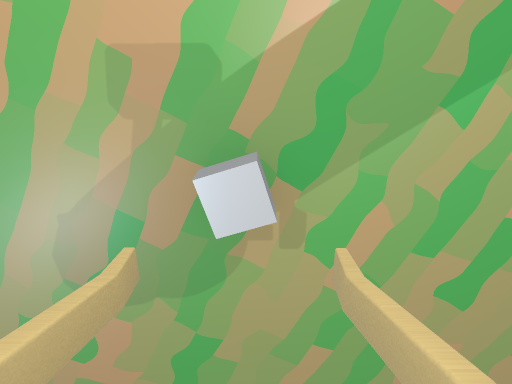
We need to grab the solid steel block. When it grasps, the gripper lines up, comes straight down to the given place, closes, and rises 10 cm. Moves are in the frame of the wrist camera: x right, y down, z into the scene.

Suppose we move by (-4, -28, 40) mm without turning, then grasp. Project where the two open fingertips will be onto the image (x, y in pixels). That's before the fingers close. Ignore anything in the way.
(155, 198) and (309, 199)

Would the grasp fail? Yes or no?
Yes

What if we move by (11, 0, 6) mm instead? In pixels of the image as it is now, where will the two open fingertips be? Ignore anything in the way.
(166, 261) and (354, 261)

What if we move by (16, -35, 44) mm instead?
(192, 186) and (344, 186)

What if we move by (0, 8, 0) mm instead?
(137, 283) and (333, 284)

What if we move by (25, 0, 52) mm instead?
(210, 245) and (355, 245)
